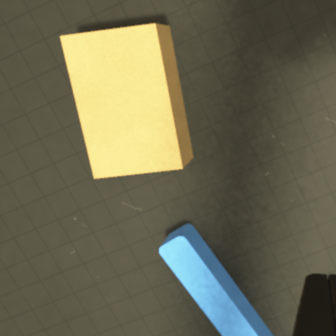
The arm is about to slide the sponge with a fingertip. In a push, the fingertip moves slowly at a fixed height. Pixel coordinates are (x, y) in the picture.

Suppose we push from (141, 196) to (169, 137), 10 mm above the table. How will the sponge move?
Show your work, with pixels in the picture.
In the picture, it goes mostly up.
The center of mass is at (132, 101).
The push's line passes right of the center of mass.
Pushing up, right of the center of mass, turns it counterclockwise.
Answer: It slides, and turns counterclockwise by about 15° (seen from above).
